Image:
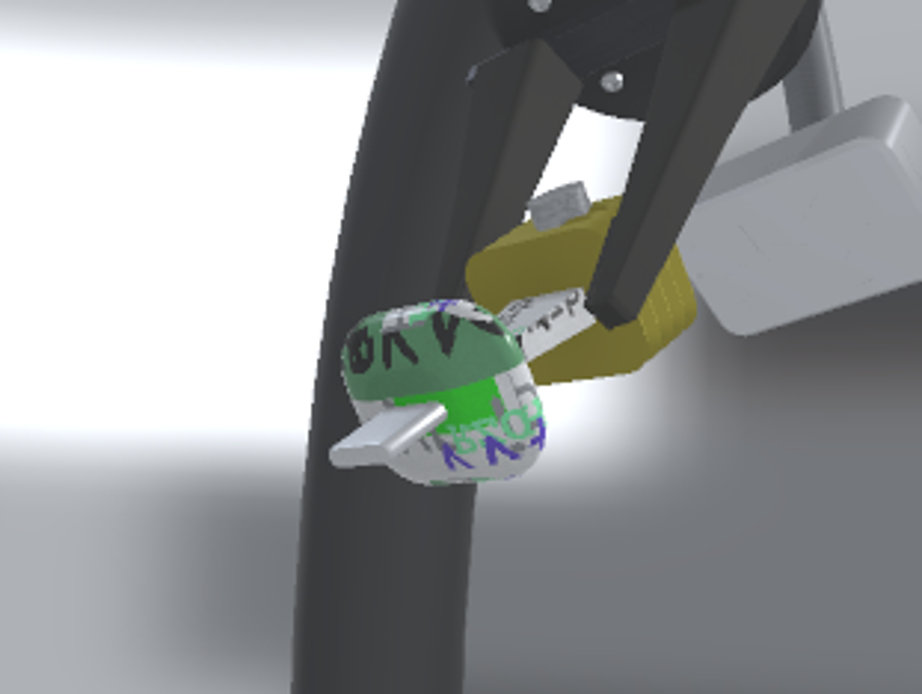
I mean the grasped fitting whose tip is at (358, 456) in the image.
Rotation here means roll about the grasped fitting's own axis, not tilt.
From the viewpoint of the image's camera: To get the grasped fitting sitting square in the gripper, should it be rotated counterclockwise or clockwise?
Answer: Counterclockwise
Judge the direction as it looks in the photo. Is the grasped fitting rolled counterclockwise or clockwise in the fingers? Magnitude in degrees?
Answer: Clockwise, 4.7°
